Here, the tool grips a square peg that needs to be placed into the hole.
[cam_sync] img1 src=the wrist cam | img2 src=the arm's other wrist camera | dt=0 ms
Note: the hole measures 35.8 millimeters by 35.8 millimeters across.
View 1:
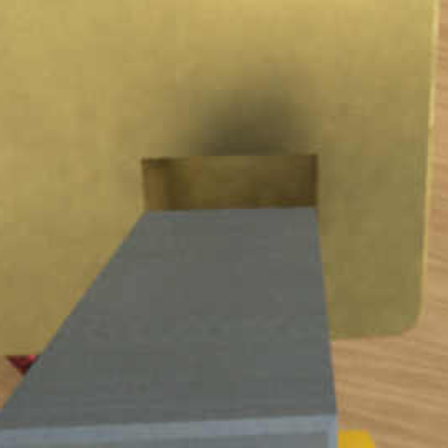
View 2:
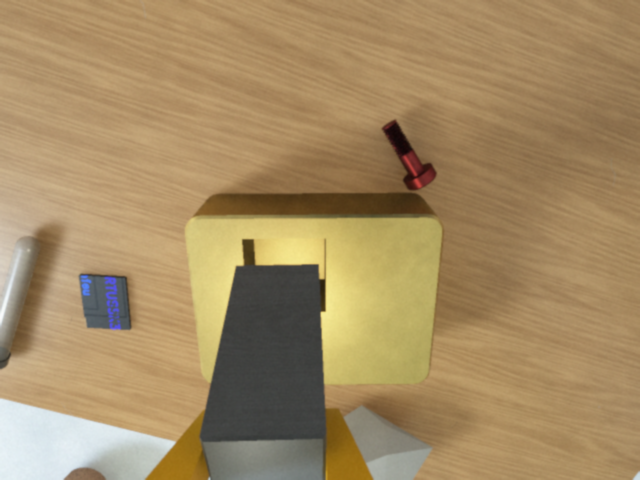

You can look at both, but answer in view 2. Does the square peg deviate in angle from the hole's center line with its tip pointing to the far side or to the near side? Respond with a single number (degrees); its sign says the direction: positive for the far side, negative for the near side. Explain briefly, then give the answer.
If it were straight, the square peg would be seen about 28° from end-on
It's seen about 40° from end-on
Its rear end leans 40 - 28 = 12° to the far side, so its tip points to the near side
Final answer: -12
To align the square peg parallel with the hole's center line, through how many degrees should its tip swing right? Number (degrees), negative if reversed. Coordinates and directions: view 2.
3
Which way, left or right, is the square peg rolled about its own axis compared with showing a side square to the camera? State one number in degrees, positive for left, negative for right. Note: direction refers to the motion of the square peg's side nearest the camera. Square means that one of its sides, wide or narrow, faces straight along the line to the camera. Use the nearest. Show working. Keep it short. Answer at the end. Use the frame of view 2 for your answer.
Across its tip, its midline runs from (242, 295) to (316, 294)
Square to the camera, that would run from (242, 292) to (316, 297)
So it's rolled about 6° left
Final answer: 6
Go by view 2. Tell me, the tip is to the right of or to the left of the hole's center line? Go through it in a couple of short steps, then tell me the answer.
Tip at (279, 294), hole at (285, 276)
Gap along the axis ≈ 18.9 mm
Pushed straight in, it lands at (283, 274)
Its miss has a component of 2.5 px left
Scale that way ≈ 2.28 px/mm
Offset = 2.5 / 2.28 = 1.1 mm
Final answer: left
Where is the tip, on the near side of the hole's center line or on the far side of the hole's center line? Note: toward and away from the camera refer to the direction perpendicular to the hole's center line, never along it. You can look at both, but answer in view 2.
near side
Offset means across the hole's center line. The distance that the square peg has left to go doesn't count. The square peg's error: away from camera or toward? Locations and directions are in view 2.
Toward the camera.
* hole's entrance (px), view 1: (233, 234)
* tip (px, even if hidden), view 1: (232, 290)
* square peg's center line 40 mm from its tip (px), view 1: (207, 404)
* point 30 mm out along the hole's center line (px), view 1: (223, 323)
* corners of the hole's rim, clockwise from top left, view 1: (140, 158), (317, 153), (317, 304), (151, 312)
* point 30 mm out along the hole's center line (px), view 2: (279, 311)
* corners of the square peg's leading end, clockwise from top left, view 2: (238, 265), (316, 264), (316, 321), (245, 322)
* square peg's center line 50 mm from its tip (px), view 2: (272, 401)
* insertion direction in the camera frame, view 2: [-0.01, -0.36, 0.93]
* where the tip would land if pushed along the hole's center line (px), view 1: (237, 238)
